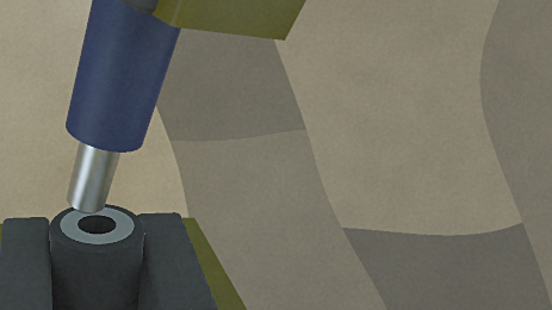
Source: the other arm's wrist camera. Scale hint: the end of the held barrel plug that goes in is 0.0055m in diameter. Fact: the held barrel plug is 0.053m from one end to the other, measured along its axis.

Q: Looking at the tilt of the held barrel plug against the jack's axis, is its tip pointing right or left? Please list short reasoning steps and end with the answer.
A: Tip at (84, 206)
20 mm back along its center line: (124, 58)
If it were straight, that would be at (85, 51)
The difference has a component of 38.7 px right
At about 8.77 px/mm, that's 38.7 / 8.77 = 4.4 mm
Its back end leans asin(4.4 / 20) = 13° that way, so its tip points left
So: Left
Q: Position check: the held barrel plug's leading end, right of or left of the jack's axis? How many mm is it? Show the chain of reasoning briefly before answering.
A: Tip at (84, 206), jack at (96, 224)
Gap along the axis ≈ 7.2 mm
Pushed straight in, it lands at (83, 249)
Its miss has a component of 12.7 px left
Scale that way ≈ 6.48 px/mm
Offset = 12.7 / 6.48 = 2.0 mm
So: 2.0 mm left
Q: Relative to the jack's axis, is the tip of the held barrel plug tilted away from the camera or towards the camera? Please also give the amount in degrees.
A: 4° away
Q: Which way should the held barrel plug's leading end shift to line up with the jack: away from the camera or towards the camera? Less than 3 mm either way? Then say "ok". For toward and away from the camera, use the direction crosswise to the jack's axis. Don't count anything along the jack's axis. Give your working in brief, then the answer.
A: Tip at (84, 206), jack at (96, 224)
Gap along the axis ≈ 7.2 mm
Pushed straight in, it lands at (83, 249)
Its miss has a component of 25.1 px towards the camera
Scale that way ≈ 3.38 px/mm
Offset = 25.1 / 3.38 = 7.4 mm
So: Away
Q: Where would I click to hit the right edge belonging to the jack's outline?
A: (116, 224)
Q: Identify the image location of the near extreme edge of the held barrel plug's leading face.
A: (83, 213)
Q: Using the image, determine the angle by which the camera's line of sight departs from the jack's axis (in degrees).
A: 60
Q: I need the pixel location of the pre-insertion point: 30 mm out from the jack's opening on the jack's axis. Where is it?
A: (103, 14)
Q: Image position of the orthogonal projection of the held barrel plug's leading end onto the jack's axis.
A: (98, 183)
